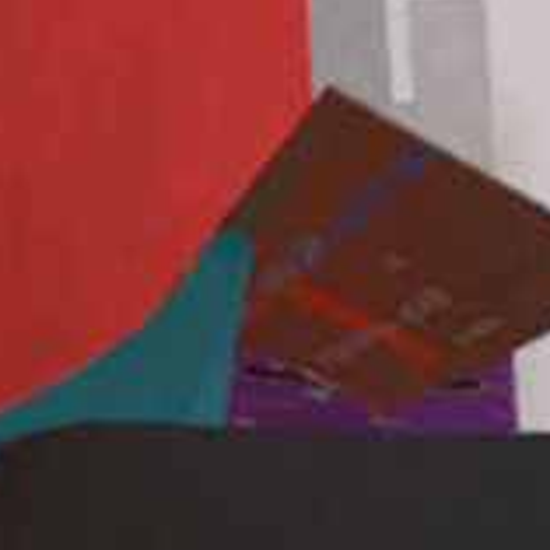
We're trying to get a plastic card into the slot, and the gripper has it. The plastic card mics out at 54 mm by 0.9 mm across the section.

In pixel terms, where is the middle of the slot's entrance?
[361, 379]

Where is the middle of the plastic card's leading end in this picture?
[275, 360]

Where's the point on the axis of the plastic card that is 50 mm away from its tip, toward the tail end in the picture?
[383, 282]

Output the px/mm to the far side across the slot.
4.1

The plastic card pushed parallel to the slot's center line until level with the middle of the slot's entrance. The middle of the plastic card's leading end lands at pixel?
[274, 381]

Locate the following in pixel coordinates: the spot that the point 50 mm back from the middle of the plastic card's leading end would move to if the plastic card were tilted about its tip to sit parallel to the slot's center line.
[280, 269]

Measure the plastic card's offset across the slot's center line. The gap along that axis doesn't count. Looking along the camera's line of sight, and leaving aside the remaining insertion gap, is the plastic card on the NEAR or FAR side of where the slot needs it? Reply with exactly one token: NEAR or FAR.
NEAR

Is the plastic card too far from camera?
No

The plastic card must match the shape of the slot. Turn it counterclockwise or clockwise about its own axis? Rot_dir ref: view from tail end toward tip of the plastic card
counterclockwise

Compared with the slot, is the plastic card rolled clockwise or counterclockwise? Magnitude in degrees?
clockwise, 15.9 degrees

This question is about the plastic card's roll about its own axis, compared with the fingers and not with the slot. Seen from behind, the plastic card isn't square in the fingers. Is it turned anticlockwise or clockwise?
clockwise

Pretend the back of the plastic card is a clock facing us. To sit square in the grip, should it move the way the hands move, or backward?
It should move backward, 15.6°.

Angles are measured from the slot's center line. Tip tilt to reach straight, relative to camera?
3.7° away from the camera.

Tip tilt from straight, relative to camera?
3.7° toward the camera.
